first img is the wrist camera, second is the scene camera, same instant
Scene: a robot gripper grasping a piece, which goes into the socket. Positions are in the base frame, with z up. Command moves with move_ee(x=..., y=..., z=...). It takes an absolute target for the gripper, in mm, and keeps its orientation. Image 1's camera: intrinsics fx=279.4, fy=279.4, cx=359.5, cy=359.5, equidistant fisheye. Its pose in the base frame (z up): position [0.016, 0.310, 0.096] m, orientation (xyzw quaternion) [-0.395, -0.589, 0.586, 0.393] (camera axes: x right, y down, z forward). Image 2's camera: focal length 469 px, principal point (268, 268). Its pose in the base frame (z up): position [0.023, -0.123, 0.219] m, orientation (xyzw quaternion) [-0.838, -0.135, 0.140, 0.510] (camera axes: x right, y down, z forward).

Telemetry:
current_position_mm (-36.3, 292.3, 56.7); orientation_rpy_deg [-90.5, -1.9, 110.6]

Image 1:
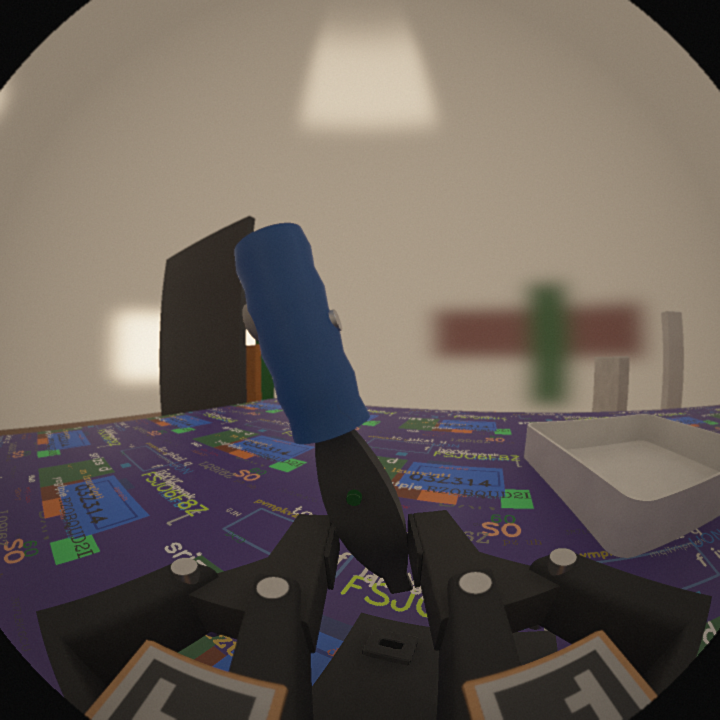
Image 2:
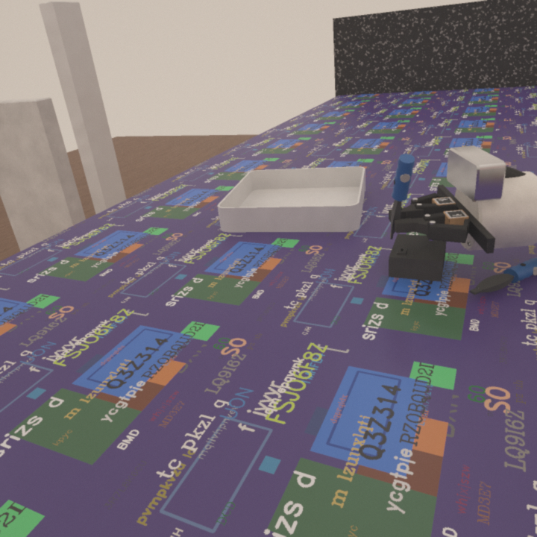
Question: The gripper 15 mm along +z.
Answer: move_ee(x=-36.3, y=292.3, z=71.7)

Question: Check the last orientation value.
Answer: [-90.5, -1.9, 110.6]

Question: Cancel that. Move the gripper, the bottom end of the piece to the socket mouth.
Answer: move_ee(x=-25.9, y=293.4, z=43.8)
